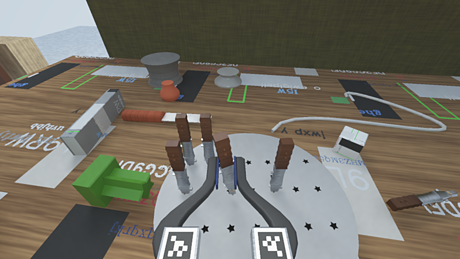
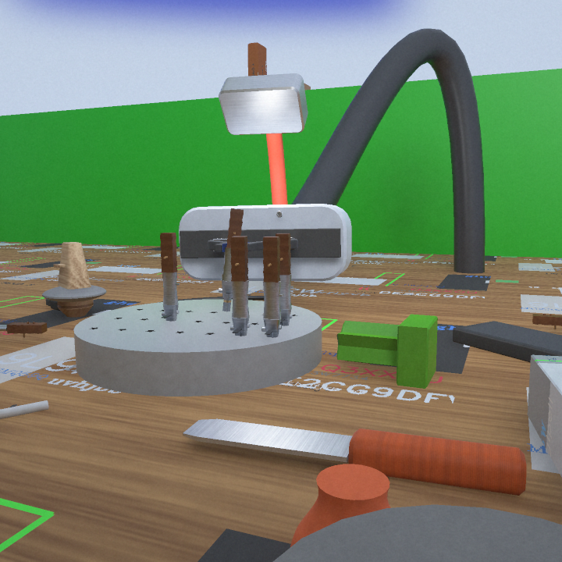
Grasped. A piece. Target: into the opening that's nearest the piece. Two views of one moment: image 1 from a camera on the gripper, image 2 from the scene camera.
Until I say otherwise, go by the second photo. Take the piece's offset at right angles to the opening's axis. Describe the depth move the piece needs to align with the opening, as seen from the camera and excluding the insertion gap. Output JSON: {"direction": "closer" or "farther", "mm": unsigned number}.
{"direction": "closer", "mm": 7}
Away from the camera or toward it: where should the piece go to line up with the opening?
Toward it
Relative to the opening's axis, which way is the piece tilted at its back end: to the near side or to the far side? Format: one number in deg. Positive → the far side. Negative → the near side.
1.6
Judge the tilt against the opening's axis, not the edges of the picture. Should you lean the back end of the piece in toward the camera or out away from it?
toward
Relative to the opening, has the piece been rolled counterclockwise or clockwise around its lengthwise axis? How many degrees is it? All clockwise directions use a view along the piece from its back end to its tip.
Can't tell exactly from this view: probably between 3.0° counterclockwise and 46.0° counterclockwise. A closer look or another angle would help.
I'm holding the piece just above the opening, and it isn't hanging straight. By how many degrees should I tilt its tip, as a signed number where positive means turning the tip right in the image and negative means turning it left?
7.5°
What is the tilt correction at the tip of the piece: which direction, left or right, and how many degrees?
Right, 7.5°
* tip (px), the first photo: [232, 193]
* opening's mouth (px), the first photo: [230, 190]
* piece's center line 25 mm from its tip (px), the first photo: [229, 177]
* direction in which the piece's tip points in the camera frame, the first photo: [0.11, 0.72, 0.69]
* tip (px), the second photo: [225, 311]
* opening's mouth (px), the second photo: [226, 322]
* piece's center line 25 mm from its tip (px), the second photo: [229, 274]
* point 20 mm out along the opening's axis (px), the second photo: [225, 293]
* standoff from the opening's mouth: 7 mm
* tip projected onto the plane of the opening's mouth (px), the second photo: [226, 320]
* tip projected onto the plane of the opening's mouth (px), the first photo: [232, 197]
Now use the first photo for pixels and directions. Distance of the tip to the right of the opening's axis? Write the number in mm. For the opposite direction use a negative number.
2
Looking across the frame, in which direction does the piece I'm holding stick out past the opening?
To the right.
